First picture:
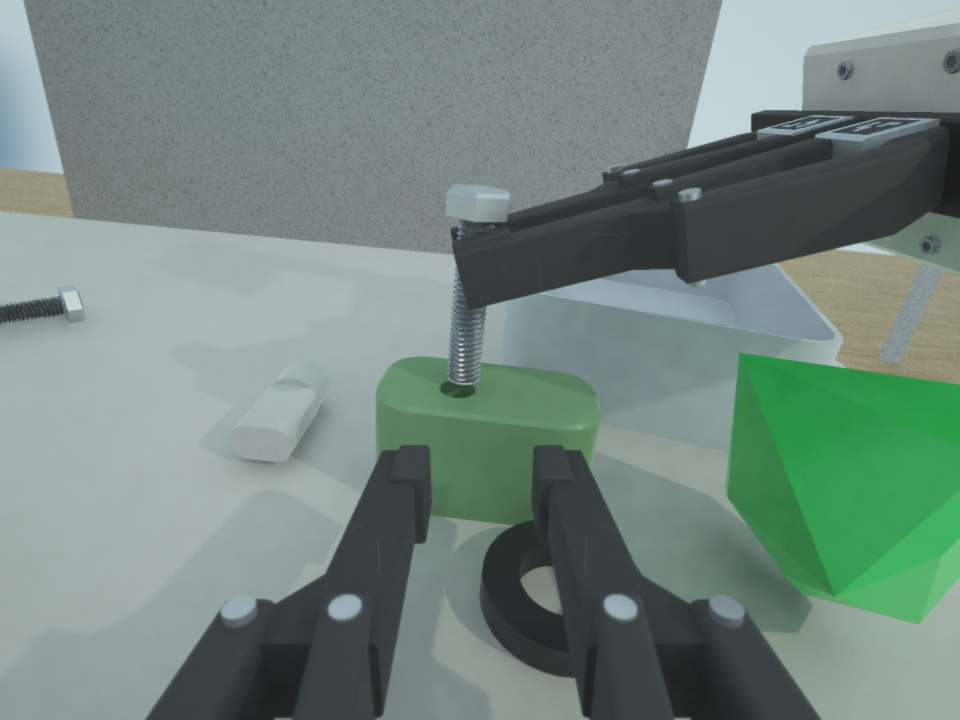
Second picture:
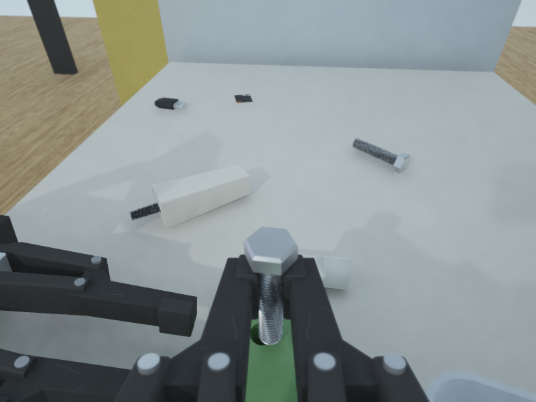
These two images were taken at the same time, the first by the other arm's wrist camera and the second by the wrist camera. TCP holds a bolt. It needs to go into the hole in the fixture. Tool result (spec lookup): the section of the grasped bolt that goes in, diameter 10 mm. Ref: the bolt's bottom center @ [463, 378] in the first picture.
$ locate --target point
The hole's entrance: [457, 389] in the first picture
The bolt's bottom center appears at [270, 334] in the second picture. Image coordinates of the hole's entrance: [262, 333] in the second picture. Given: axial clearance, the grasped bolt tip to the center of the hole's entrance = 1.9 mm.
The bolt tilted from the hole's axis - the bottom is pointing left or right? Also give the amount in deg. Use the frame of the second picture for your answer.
0 deg
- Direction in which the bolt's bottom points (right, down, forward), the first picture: [-0.09, 0.90, 0.43]
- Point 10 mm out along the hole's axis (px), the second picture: [262, 319]

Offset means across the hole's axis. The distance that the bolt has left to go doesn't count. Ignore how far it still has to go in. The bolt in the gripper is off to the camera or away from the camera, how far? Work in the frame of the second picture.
To the camera, 2 mm.

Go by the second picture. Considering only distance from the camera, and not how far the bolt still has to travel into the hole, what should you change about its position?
Move it farther from the camera
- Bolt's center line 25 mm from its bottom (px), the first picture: [470, 298]
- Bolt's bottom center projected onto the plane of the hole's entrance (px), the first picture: [462, 384]

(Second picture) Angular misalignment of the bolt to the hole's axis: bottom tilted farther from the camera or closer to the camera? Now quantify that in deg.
0 deg
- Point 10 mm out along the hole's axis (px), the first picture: [460, 358]
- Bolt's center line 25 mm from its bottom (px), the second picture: [270, 297]
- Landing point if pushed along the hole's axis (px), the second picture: [270, 337]
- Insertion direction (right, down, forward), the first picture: [-0.09, 0.90, 0.43]
